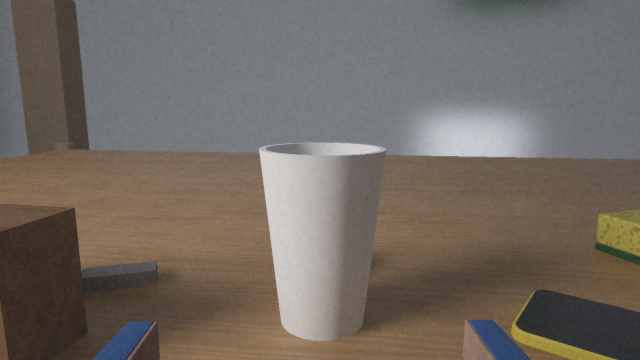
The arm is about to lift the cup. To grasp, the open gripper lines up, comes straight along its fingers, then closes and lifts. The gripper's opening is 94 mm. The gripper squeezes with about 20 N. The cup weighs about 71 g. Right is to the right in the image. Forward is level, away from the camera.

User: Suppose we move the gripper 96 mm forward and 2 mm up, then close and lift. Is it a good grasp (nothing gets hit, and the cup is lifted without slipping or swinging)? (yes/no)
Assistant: no

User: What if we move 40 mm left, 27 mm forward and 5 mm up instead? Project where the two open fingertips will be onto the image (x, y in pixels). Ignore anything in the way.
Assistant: (76, 287) and (331, 286)

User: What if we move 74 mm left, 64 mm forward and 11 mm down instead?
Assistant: (51, 284) and (257, 283)

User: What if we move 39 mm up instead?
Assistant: (150, 217) and (471, 216)
